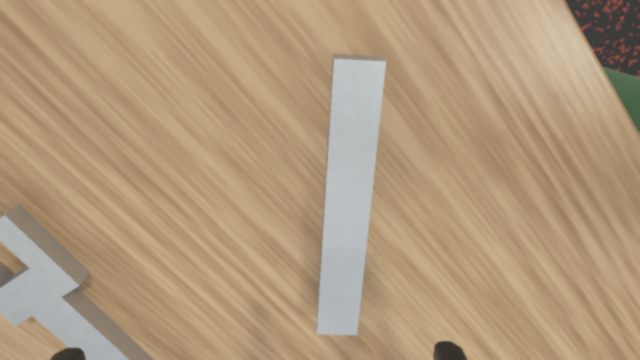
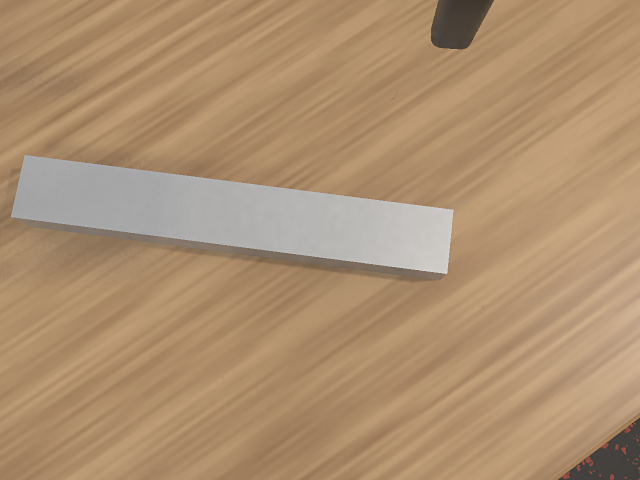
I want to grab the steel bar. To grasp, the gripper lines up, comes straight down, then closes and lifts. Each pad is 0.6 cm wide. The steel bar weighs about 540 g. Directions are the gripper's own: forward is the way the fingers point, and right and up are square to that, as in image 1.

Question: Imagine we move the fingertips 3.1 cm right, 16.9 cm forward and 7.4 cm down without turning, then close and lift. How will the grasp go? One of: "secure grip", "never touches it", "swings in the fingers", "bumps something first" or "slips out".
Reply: secure grip
